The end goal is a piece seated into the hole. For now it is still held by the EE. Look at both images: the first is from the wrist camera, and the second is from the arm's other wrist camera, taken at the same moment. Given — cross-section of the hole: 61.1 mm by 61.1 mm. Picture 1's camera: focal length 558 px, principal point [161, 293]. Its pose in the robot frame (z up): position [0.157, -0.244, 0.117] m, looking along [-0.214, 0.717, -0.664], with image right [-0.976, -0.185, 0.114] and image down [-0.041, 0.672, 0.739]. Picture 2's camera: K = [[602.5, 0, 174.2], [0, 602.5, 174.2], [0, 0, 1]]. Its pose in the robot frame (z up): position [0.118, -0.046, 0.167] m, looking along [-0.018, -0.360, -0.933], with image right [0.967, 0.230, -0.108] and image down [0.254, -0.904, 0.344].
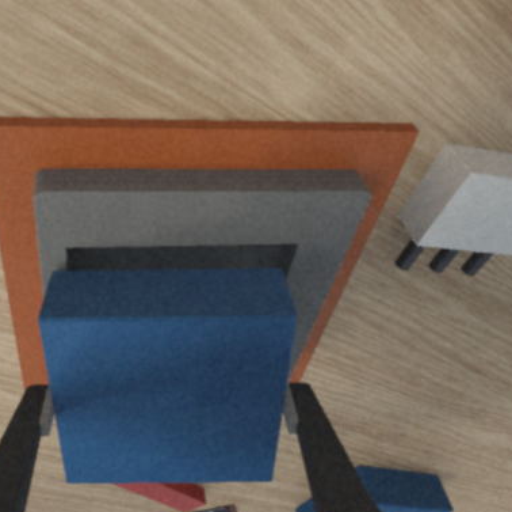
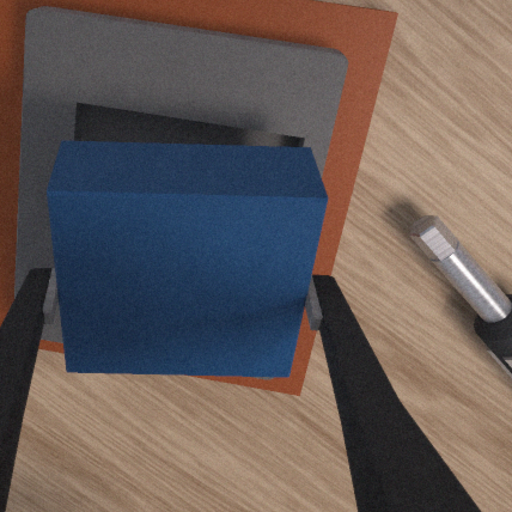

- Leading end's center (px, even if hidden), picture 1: [167, 355]
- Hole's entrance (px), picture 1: [173, 321]
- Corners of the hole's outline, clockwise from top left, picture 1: [65, 247], [298, 243], [251, 374], [72, 383]
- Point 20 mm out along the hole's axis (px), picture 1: [182, 377]
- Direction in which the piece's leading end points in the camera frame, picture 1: [0.00, -0.56, 0.83]
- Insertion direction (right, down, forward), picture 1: [-0.11, -0.74, 0.66]
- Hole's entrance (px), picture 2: [174, 223]
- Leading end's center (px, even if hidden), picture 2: [181, 237]
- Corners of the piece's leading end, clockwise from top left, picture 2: [65, 141], [306, 148], [276, 315], [79, 310]
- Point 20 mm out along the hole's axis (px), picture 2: [165, 257]
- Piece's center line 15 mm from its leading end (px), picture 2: [182, 277]
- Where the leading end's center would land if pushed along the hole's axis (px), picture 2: [185, 220]
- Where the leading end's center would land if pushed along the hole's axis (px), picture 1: [163, 325]

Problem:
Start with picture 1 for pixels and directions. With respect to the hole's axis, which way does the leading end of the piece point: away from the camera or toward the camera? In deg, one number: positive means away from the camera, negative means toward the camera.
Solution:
14.5

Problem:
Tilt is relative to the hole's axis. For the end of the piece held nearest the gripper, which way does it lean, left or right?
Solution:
left

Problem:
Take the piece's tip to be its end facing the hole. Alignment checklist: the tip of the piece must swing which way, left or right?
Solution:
left

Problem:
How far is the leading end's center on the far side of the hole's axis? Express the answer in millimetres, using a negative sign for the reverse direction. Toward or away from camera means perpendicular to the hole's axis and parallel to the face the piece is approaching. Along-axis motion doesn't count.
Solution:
1.1

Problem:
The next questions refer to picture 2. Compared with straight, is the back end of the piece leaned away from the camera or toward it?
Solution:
Away from the camera
